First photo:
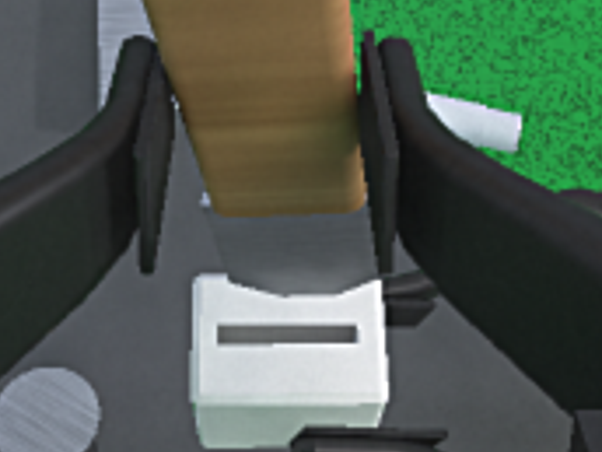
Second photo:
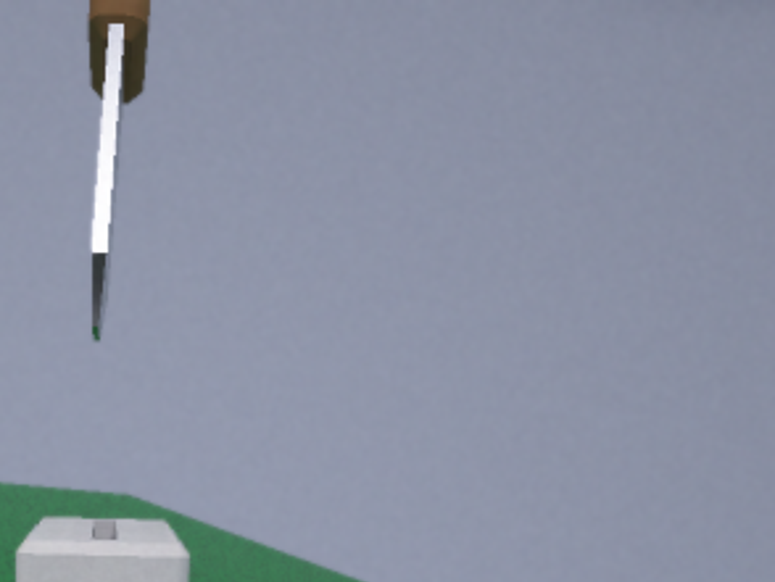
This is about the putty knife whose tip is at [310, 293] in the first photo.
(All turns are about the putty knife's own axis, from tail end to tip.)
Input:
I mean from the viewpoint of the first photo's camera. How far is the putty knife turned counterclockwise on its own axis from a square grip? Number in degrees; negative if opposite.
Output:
0
